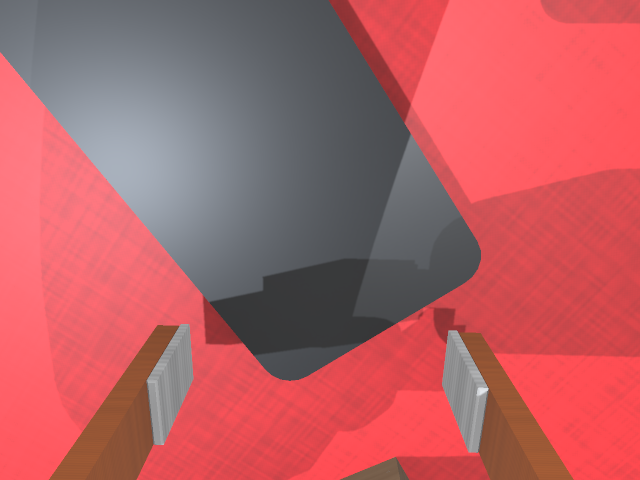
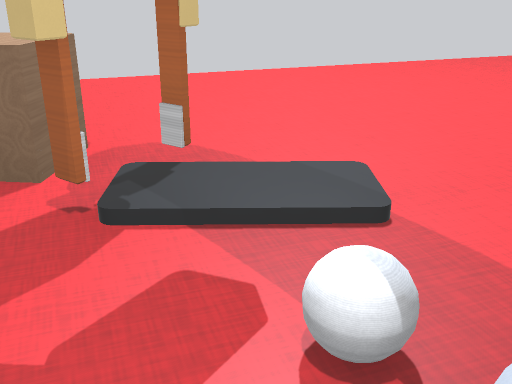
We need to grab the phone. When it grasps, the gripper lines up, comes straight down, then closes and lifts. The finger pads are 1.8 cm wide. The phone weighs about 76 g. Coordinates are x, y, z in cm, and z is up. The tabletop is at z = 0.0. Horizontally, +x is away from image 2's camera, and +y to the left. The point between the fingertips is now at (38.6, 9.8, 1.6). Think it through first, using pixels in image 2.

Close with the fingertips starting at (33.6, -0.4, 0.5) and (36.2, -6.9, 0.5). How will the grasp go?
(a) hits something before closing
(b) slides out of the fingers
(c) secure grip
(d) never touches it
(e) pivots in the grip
Open fingertips: (313, 214) and (428, 195)
Their height above the table: 0.5 cm
Way in: a finger hits the phone at (310, 208).
Answer: a
